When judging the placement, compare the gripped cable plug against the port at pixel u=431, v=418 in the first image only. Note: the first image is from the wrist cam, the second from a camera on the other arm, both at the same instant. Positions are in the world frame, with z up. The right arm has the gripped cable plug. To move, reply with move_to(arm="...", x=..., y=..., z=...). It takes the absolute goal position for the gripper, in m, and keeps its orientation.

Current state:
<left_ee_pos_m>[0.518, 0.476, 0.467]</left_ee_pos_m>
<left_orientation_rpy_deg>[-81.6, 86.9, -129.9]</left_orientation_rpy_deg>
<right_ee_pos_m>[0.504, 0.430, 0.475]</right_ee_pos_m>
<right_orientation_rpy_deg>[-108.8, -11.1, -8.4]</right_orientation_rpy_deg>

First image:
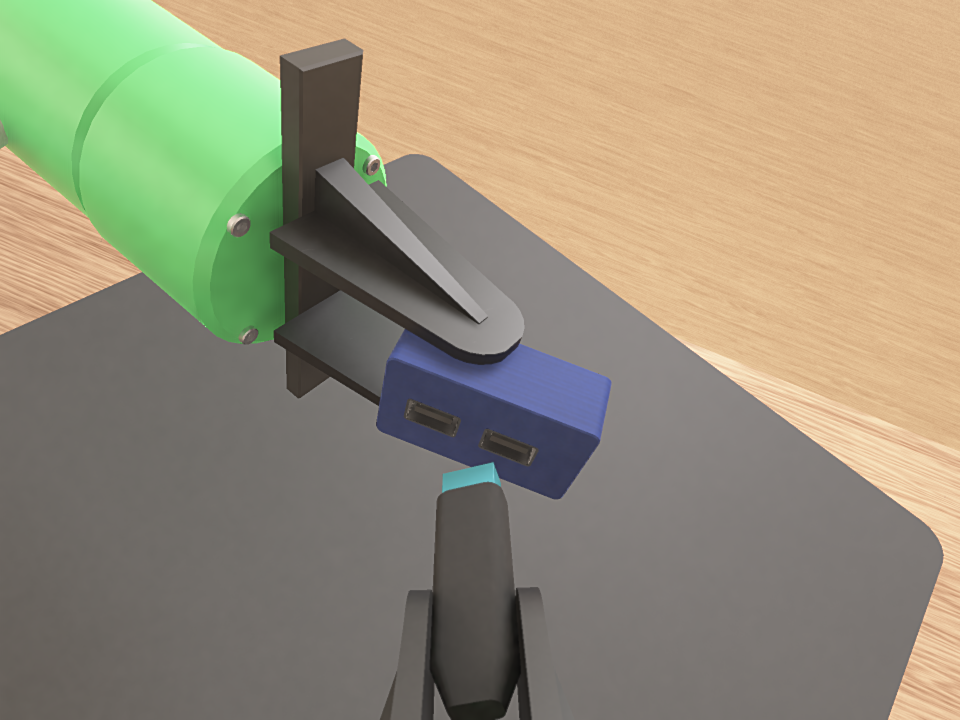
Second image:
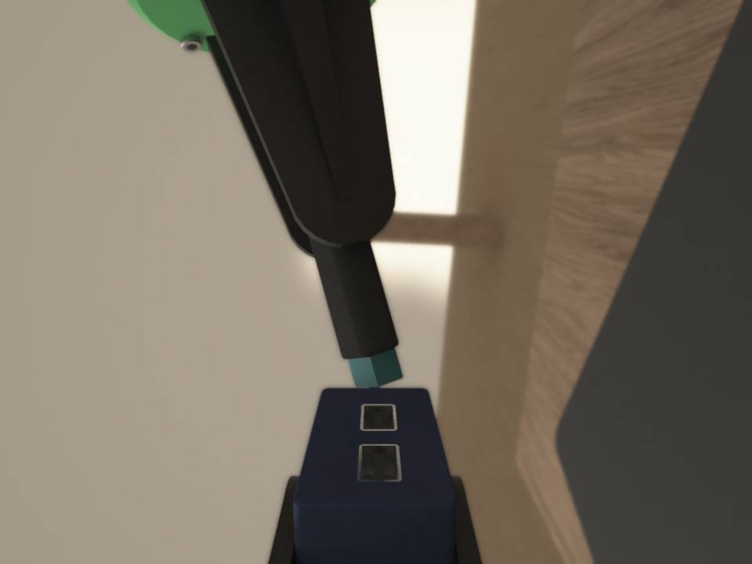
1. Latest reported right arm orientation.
[-108.8, -11.1, -8.4]
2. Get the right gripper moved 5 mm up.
move_to(arm="right", x=0.504, y=0.430, z=0.480)
